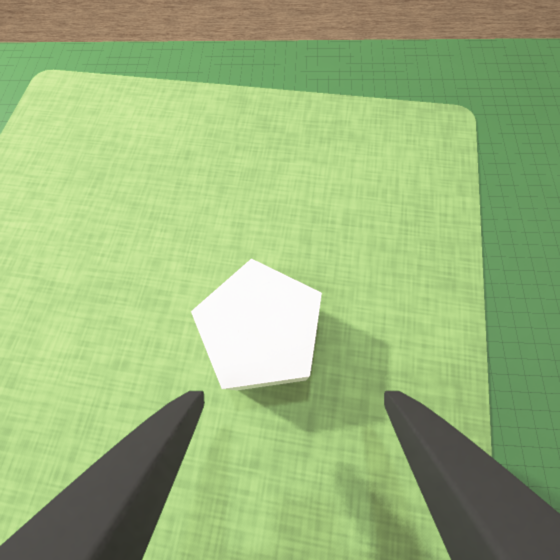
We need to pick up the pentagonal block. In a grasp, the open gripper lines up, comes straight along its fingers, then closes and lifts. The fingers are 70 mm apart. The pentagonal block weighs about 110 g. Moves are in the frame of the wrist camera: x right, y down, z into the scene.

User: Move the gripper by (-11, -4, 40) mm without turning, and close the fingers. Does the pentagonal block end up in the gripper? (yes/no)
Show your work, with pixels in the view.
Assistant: Open fingertips: (200, 362) and (336, 361)
Their height above the table: 26 mm
Way in: clear.
The fingers overlap it by 20 mm from their tips.
Width at the pads: 48 mm
Once gripped, the pads press on it about 20° from head-on.
Weight: about 110 g
Center of mass: (262, 331)
The pads can hold that.
Answer: yes
